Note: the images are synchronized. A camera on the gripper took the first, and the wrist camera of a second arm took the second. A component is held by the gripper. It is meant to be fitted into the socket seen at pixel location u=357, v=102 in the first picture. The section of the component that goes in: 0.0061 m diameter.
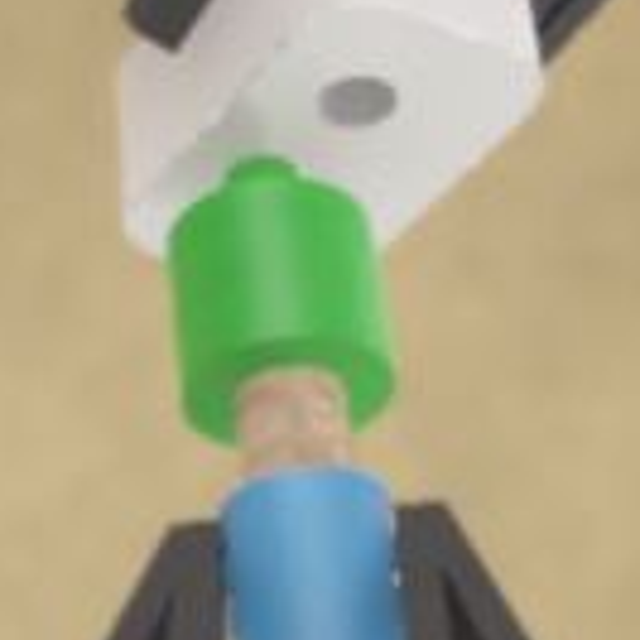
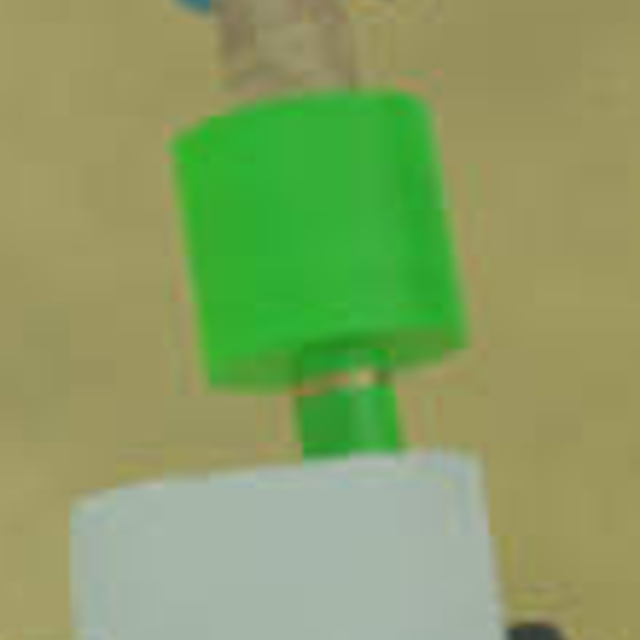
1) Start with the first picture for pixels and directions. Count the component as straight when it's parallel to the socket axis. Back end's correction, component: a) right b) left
b
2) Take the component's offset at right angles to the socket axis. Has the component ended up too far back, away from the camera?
Yes
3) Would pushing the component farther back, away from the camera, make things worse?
Yes
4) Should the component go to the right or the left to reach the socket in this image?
The right
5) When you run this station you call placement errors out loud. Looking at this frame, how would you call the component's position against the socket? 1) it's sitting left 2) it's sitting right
1
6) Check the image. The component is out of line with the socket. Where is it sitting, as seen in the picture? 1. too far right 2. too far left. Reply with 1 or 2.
2
